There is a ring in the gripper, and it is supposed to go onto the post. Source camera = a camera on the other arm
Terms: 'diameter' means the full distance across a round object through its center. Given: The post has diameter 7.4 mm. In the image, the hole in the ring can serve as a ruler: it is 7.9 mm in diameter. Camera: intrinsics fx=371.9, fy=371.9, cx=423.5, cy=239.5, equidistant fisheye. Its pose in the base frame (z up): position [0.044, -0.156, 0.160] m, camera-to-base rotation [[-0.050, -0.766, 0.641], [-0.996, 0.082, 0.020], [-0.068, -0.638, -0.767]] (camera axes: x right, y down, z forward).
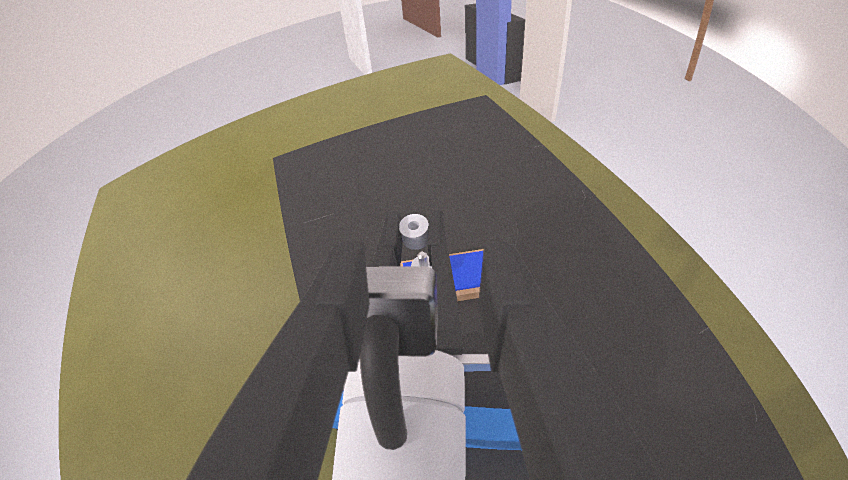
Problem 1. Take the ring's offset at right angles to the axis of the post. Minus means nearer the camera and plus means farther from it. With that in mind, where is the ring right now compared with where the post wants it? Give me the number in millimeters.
-6.9 mm
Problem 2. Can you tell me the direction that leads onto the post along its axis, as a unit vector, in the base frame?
[0.00, 0.00, -1.00]
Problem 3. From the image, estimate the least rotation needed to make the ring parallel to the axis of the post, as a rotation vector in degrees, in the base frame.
[2, 5, 0]
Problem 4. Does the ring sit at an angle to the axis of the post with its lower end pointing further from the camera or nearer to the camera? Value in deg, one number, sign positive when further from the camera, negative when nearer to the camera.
5
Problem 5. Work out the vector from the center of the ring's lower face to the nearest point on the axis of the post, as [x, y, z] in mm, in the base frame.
[7.1, -2.5, 0.0]
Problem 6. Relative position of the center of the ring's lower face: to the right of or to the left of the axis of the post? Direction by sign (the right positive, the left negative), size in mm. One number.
-2.9
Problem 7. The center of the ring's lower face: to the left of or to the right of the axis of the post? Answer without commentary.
left
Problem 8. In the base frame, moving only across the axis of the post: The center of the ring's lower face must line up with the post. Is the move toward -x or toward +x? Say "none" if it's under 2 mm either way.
+x
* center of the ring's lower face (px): (416, 238)
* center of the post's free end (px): (422, 253)
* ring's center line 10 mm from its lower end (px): (414, 229)
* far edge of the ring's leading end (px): (414, 227)
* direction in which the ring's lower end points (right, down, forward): [0.11, 0.57, 0.82]
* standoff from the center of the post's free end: 28.1 mm
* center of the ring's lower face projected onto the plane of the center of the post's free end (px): (419, 261)
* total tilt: 5°
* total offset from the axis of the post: 7.5 mm
